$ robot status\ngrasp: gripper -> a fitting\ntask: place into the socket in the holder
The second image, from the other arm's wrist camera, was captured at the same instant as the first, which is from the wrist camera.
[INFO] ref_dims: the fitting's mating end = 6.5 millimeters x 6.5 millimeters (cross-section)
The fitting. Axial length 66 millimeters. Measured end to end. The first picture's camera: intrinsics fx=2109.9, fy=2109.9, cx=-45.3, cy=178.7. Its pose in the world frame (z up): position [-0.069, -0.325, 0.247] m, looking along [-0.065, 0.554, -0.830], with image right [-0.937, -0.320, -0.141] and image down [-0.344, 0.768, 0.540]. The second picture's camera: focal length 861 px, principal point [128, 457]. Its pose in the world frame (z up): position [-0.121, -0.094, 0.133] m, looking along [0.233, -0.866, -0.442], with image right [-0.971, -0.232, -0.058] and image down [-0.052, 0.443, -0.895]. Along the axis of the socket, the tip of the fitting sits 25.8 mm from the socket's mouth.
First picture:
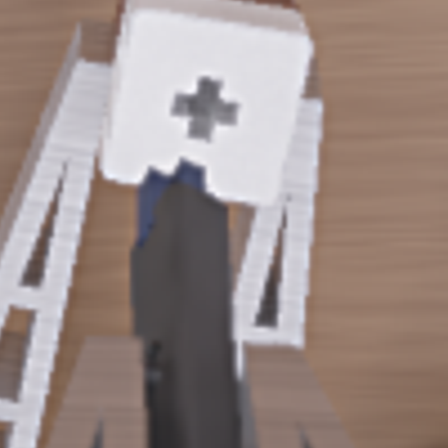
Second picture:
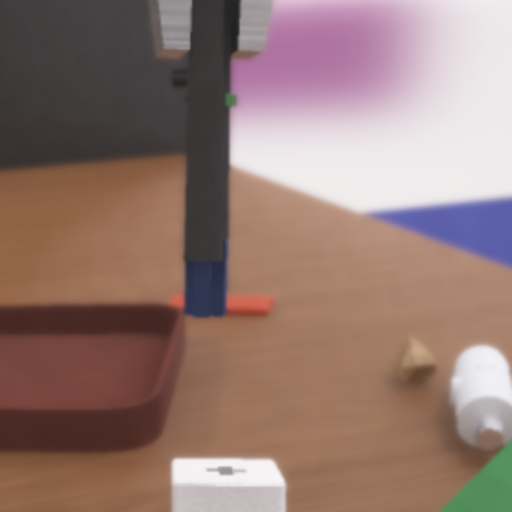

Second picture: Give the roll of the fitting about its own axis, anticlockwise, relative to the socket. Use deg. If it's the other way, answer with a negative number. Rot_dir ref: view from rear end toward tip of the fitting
-15

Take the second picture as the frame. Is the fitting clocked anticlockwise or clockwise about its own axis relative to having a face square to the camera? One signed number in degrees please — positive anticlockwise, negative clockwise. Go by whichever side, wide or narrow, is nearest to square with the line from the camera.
-13

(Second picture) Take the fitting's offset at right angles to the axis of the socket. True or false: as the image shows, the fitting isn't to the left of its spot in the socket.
False

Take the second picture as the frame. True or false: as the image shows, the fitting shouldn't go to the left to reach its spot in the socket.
True

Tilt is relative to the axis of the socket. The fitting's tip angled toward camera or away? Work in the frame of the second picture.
away

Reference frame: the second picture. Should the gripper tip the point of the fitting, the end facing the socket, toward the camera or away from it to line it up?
Toward the camera
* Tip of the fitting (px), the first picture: [176, 190]
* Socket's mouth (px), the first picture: [205, 109]
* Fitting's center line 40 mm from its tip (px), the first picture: [187, 427]
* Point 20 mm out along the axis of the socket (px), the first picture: [217, 176]
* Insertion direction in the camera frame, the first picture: [0.06, -0.34, 0.94]
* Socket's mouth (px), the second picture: [226, 470]
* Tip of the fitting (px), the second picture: [205, 315]
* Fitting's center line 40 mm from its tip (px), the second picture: [210, 44]
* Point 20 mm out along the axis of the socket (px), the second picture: [229, 351]
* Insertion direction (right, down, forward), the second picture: [0.00, 0.98, 0.22]
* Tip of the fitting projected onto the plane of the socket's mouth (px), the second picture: [202, 470]
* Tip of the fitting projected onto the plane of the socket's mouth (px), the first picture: [165, 101]

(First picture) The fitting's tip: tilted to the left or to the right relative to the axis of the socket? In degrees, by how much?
Right, 2 degrees

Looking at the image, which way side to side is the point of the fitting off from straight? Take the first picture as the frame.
Right

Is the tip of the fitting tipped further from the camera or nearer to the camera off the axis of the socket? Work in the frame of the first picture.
Nearer

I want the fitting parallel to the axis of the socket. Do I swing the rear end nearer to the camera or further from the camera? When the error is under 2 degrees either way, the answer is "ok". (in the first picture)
Nearer
